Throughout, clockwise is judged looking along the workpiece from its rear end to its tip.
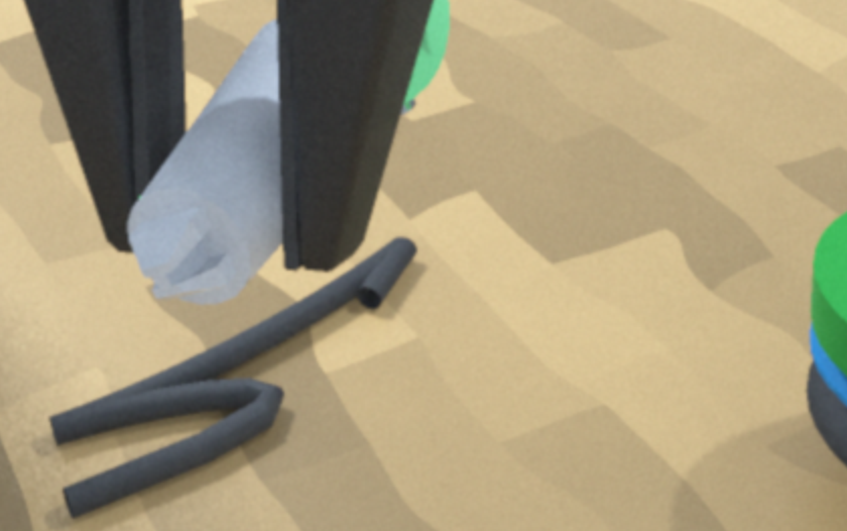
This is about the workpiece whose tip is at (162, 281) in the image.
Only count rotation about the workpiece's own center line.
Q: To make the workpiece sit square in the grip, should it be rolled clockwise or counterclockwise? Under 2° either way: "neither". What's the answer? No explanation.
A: Counterclockwise
